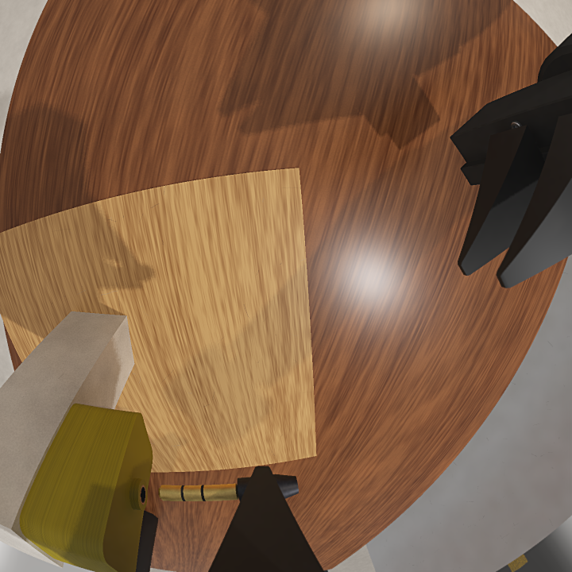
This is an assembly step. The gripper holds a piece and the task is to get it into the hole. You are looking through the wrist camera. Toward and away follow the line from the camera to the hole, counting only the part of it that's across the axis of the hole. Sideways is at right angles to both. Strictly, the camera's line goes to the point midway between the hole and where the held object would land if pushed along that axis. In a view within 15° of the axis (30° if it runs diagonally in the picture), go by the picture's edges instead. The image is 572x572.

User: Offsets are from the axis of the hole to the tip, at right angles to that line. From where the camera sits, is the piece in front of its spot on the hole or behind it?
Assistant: in front
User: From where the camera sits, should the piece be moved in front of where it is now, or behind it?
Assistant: behind
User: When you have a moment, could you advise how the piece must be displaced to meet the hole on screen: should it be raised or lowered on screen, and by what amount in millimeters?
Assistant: Lowered, 1.8 mm
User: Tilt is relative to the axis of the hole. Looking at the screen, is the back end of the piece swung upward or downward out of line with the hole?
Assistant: upward
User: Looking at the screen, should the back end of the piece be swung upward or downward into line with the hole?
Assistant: downward
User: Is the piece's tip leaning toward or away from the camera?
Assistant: It's leaning away from the camera.
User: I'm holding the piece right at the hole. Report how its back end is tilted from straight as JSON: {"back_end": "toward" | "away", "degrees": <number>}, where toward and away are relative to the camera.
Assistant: {"back_end": "toward", "degrees": 7.7}
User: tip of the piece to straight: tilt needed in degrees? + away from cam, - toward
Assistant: -7.7°
